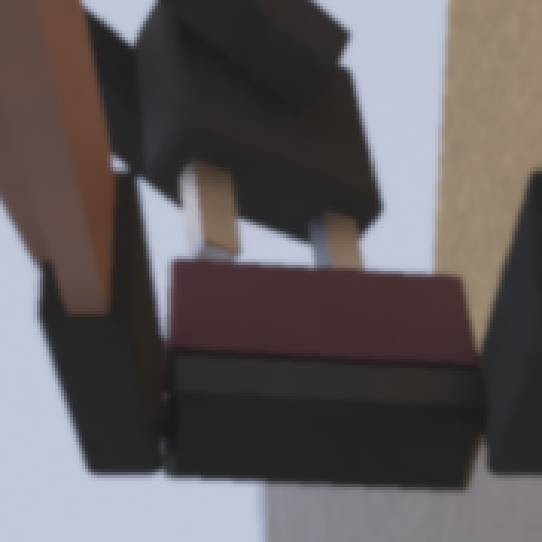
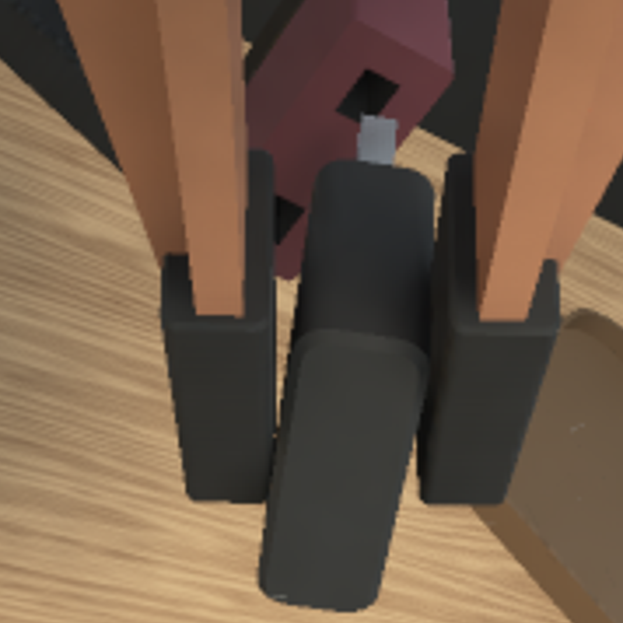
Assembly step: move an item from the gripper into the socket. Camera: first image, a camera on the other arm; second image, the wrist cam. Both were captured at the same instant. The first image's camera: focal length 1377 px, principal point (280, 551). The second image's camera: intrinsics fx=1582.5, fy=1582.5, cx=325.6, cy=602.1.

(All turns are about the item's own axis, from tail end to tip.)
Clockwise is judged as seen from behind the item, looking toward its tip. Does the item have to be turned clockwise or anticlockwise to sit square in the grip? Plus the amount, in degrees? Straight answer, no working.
7° anticlockwise
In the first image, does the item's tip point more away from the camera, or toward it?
toward
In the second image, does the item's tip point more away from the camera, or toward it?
away
